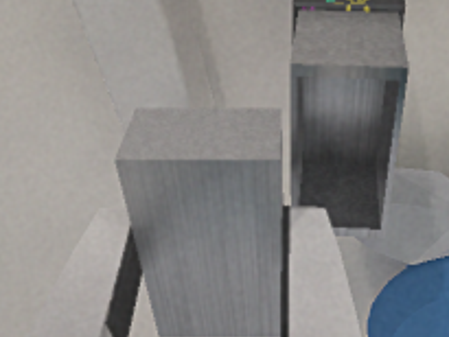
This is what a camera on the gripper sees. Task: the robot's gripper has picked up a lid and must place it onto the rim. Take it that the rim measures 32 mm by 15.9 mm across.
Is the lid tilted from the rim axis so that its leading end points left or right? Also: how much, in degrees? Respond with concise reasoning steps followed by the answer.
Leading end at [219, 204]
10 mm back along its center line: [212, 251]
If it were straight, that would be at [207, 250]
The difference has a component of 4.8 px right
At about 7.0 px/mm, that's 4.8 / 7.0 = 0.7 mm
Its rear end leans asin(0.7 / 10) = 4° that way, so its leading end points left
Final answer: Left, 4°

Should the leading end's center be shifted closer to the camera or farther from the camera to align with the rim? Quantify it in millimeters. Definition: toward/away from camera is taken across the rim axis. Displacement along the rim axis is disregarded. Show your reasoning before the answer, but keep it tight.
Leading end at [219, 204], rim at [342, 160]
Gap along the axis ≈ 3.1 mm
Pushed straight on, it lands at [223, 191]
Its miss has a component of 47.5 px farther from the camera
Scale that way ≈ 4.95 px/mm
Offset = 47.5 / 4.95 = 9.6 mm
Final answer: Closer, 9.6 mm
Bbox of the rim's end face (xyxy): [289, 63, 409, 238]
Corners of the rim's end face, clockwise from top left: [289, 63], [409, 67], [385, 238], [290, 233]
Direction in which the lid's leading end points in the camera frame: [0.00, -0.62, 0.78]
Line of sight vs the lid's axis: 42°
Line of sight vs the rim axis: 37°
